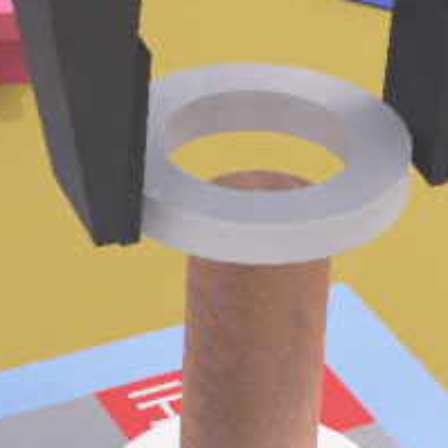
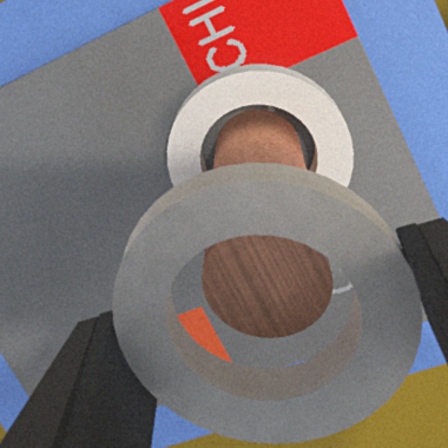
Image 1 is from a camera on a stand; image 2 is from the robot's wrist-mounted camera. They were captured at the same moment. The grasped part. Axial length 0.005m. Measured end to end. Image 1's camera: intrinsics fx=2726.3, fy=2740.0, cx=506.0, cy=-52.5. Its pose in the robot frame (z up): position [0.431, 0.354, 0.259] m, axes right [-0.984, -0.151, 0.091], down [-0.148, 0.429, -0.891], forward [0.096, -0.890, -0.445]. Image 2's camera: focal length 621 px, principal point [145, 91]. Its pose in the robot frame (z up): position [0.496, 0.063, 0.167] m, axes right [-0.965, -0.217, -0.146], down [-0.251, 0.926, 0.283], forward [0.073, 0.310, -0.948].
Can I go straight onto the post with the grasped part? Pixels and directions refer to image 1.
Yes. It's lined up and straight, so slide it straight on.
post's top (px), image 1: [262, 208]
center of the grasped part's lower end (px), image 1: [255, 180]
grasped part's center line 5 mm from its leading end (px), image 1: [258, 141]
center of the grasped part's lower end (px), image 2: [260, 293]
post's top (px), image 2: [266, 283]
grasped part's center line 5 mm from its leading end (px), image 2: [261, 319]
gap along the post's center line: 3.1 mm
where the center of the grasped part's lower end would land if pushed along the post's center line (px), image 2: [259, 278]
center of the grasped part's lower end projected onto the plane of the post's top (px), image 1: [254, 204]
